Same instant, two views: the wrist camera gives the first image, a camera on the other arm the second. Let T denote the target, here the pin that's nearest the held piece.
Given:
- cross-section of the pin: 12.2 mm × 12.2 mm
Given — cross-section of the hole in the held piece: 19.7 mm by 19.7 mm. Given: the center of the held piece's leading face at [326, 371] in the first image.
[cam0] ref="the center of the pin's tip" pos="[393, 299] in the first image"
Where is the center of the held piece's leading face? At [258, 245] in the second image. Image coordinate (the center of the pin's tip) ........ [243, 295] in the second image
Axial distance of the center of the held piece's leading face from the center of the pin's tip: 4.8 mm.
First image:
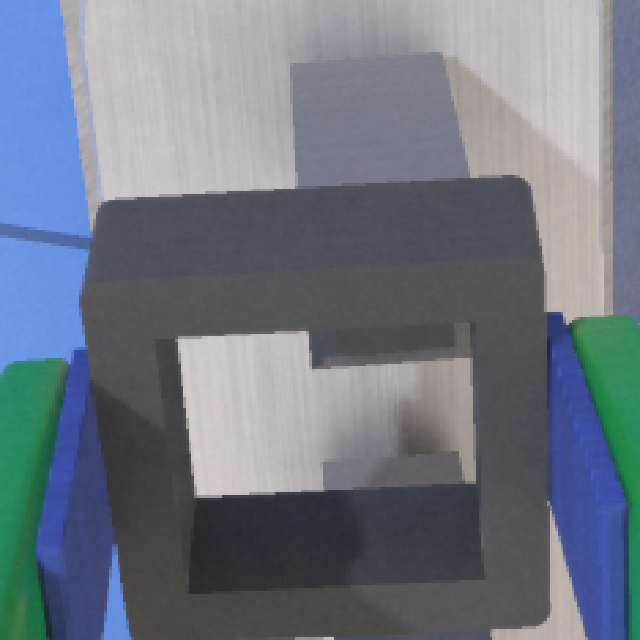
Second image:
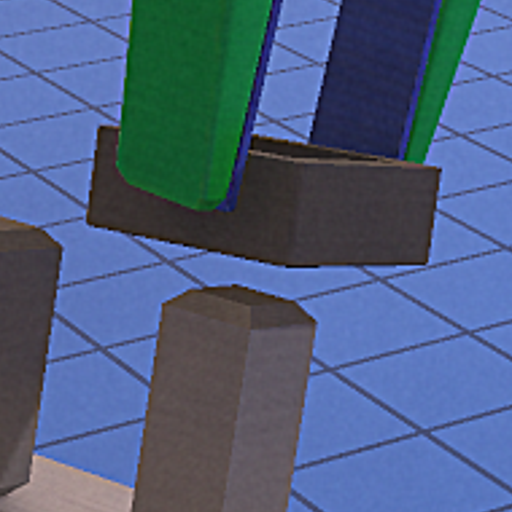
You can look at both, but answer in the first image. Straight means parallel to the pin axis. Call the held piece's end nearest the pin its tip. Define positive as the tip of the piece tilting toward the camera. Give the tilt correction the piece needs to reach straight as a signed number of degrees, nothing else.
-3
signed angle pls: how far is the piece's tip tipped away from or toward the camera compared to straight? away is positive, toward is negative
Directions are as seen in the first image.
-3°
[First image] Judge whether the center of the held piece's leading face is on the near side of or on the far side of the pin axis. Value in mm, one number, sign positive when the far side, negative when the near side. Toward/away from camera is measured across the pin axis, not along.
+2
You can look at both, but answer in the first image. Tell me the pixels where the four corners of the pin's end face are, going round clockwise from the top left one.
[330, 250], [450, 241], [455, 347], [338, 356]
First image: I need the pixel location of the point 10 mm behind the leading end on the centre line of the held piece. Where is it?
[325, 453]
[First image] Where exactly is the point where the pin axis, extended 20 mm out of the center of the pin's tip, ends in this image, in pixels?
[414, 447]
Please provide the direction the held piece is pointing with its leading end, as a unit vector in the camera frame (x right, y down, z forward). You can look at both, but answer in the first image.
[0.02, -0.55, 0.84]
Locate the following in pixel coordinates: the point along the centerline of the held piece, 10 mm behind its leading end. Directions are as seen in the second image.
[270, 156]
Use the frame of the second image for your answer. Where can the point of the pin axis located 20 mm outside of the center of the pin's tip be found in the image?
[270, 116]
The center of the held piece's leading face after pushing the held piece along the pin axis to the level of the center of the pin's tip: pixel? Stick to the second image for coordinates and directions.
[252, 286]
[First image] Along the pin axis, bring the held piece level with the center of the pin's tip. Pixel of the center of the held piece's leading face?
[323, 338]
